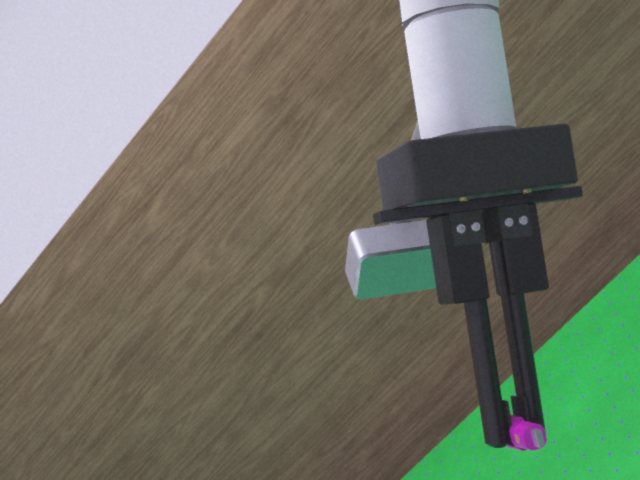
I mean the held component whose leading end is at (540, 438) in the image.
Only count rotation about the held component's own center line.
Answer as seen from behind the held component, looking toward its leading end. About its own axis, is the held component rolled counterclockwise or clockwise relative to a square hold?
Clockwise
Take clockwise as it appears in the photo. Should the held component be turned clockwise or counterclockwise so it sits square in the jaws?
Clockwise
